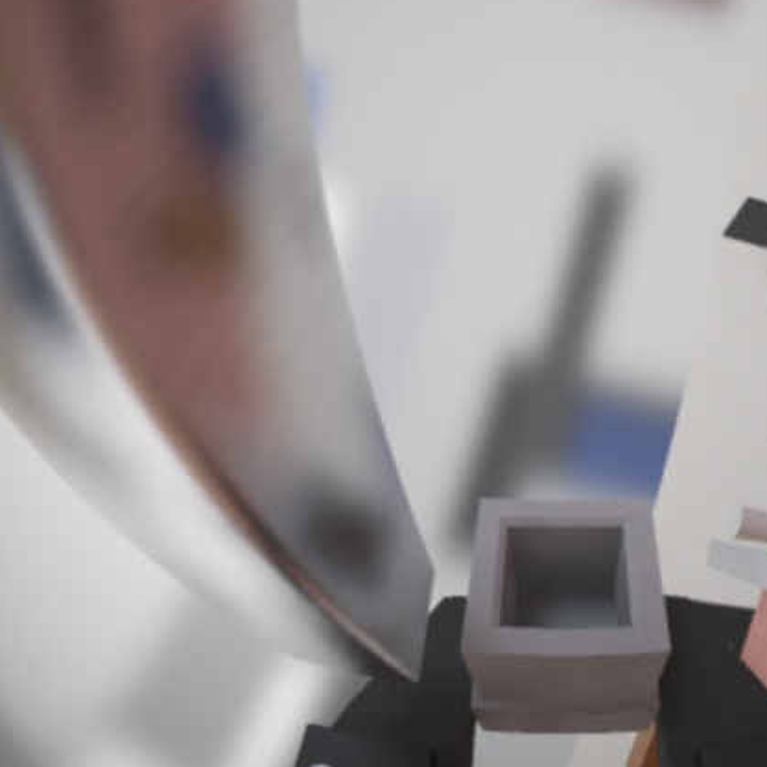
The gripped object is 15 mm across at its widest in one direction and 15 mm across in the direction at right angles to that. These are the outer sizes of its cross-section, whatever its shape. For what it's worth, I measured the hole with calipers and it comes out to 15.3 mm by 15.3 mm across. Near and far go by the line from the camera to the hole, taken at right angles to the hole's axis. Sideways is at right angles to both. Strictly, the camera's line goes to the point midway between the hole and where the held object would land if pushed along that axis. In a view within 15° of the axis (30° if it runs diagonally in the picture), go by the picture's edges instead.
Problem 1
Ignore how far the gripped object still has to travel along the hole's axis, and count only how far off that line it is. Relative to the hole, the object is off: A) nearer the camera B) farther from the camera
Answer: A
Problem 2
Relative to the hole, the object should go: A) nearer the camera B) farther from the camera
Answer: B
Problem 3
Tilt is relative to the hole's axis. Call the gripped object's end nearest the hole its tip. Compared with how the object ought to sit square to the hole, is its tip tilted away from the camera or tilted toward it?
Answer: Away from the camera
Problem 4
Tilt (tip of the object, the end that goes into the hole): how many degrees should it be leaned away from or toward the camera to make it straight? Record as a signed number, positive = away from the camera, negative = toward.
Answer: -11°
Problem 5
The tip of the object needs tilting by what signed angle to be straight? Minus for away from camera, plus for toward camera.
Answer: +11°
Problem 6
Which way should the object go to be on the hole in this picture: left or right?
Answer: right
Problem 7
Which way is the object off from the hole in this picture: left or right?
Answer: left
